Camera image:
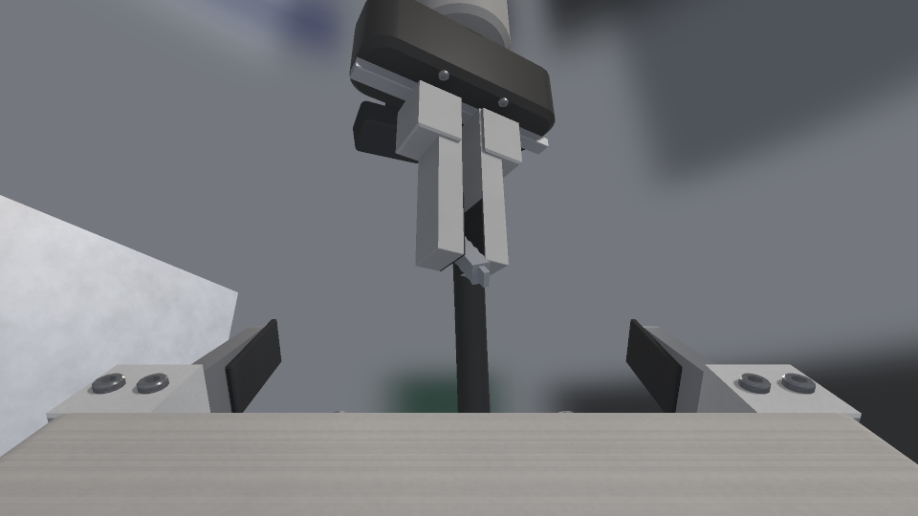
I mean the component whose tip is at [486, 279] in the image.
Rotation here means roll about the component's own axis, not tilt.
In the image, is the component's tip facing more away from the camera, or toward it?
toward
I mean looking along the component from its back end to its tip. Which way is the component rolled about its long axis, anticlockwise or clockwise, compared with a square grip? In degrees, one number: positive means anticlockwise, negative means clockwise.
-23
